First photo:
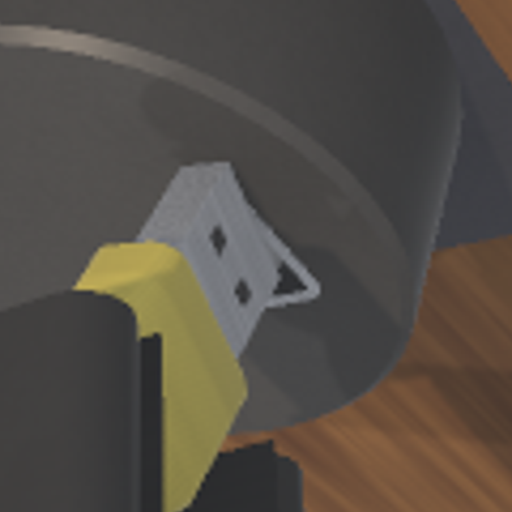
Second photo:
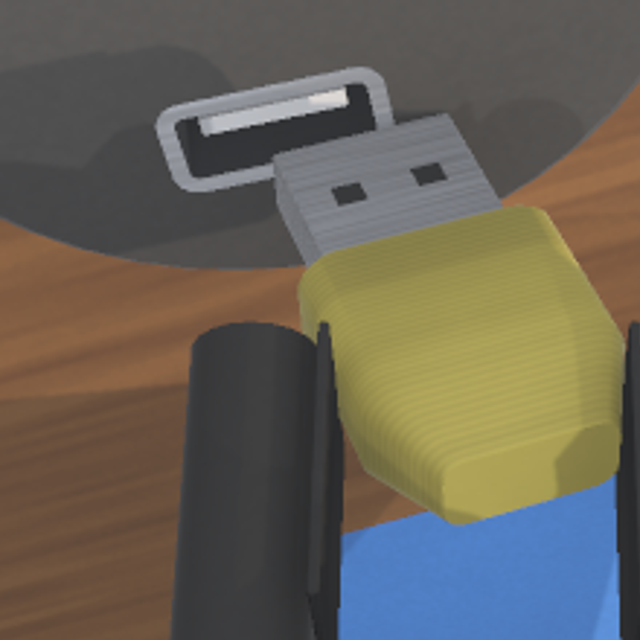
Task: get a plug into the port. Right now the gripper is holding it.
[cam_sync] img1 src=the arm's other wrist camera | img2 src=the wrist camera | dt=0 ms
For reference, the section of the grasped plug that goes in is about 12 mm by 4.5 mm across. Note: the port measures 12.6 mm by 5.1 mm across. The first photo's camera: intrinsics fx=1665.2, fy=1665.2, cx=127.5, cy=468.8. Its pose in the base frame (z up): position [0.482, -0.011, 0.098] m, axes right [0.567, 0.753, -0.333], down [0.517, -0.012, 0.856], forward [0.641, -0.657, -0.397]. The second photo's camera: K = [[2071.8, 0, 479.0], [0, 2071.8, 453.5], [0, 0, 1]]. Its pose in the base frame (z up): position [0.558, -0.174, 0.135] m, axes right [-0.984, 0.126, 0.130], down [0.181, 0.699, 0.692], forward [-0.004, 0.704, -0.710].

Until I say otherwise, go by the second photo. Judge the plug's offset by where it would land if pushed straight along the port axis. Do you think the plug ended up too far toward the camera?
No
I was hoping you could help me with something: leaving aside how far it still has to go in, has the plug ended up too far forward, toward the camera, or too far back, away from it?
back
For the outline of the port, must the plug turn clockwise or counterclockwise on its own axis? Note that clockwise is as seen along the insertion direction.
Counterclockwise
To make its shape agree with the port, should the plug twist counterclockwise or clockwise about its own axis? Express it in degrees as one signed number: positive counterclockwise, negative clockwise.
8
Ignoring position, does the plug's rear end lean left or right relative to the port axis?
Right
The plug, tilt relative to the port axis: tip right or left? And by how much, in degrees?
Left, 13°
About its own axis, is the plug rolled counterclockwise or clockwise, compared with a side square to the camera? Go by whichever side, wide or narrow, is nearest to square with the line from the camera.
Clockwise
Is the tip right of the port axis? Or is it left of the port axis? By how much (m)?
Right, 0.0052 m
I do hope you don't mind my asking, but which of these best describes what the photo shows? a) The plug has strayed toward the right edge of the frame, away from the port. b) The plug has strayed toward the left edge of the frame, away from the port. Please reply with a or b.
a
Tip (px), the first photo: (232, 222)
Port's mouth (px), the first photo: (245, 250)
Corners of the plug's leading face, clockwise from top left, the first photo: (180, 165), (229, 159), (282, 278), (235, 281)
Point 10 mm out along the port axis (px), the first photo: (215, 348)
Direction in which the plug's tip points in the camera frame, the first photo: [0.40, -0.72, 0.57]
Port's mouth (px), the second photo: (277, 130)
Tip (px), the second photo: (362, 158)
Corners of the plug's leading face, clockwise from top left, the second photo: (270, 152), (447, 110), (449, 164), (276, 207)
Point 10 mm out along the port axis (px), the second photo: (290, 235)
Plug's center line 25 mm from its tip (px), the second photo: (500, 415)
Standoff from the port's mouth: 0.0015 m
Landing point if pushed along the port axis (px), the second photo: (359, 144)
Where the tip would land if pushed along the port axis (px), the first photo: (236, 208)
